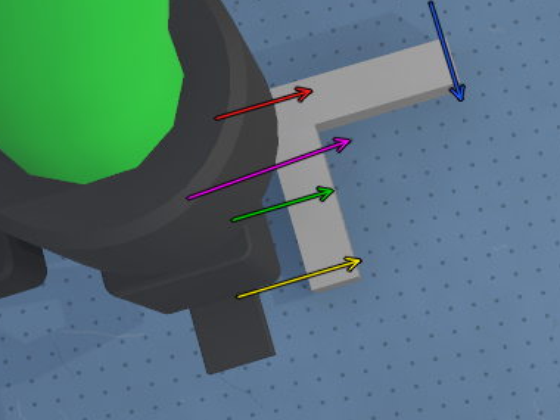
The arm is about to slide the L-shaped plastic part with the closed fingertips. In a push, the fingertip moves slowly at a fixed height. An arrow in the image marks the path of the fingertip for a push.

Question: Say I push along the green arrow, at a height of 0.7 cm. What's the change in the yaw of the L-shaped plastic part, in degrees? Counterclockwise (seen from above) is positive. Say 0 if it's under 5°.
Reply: 8

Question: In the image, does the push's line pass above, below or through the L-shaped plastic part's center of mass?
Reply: Below it

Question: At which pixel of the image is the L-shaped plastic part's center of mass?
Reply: (339, 143)

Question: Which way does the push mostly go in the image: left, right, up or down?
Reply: right

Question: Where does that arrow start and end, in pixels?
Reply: From (232, 220) to (331, 190)
